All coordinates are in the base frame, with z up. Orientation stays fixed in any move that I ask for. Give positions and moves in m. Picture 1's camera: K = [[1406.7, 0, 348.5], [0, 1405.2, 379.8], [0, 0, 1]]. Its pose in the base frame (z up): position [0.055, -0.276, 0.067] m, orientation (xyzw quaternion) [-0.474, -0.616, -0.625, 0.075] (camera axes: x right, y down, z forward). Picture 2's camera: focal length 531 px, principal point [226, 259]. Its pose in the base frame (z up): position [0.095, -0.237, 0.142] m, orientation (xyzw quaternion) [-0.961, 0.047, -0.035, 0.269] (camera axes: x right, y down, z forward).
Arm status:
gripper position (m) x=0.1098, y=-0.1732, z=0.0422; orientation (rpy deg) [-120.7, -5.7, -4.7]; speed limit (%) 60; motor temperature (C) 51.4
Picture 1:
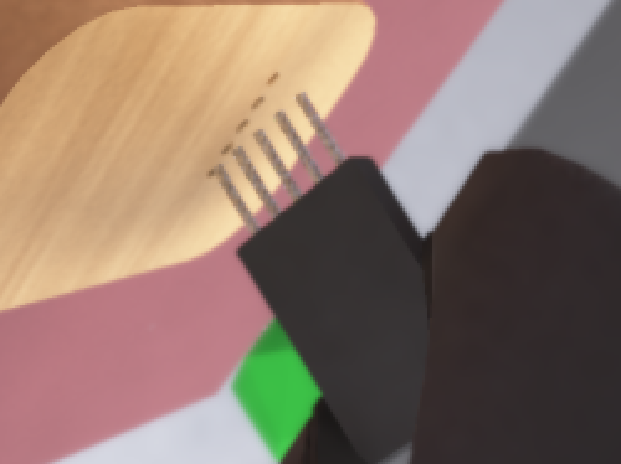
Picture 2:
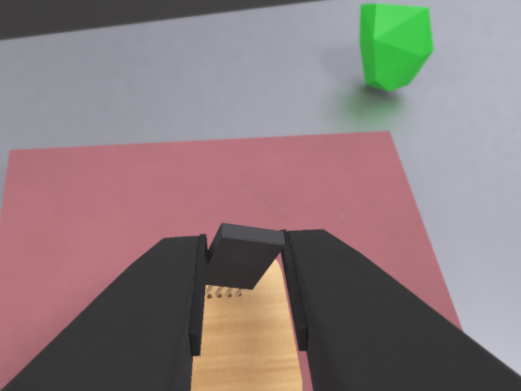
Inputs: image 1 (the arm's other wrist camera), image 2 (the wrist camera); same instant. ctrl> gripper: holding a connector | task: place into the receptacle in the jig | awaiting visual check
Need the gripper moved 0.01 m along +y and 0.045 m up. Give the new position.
x=0.1098, y=-0.1632, z=0.0872
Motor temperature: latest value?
51.4 C
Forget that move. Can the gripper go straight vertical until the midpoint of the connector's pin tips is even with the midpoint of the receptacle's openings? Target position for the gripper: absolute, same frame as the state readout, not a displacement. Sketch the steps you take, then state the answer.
Now at x=0.1098, y=-0.1732, z=0.0422
Move by x=0.0000, y=0.0000, z=-0.0015
x: 0.1098 + 0.0000 = 0.1098
y: -0.1732 + 0.0000 = -0.1732
z: 0.0422 - 0.0015 = 0.0407
So: x=0.1098, y=-0.1732, z=0.0407
